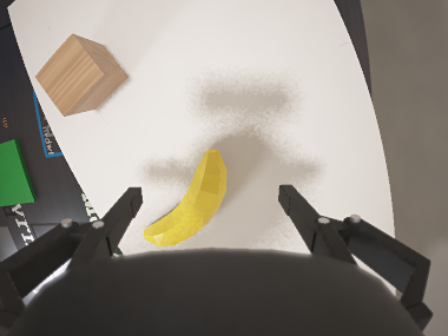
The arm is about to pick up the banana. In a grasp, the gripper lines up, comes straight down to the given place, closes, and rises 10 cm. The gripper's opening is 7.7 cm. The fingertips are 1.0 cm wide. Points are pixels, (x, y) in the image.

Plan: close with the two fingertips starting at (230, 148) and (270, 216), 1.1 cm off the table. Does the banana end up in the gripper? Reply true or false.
false
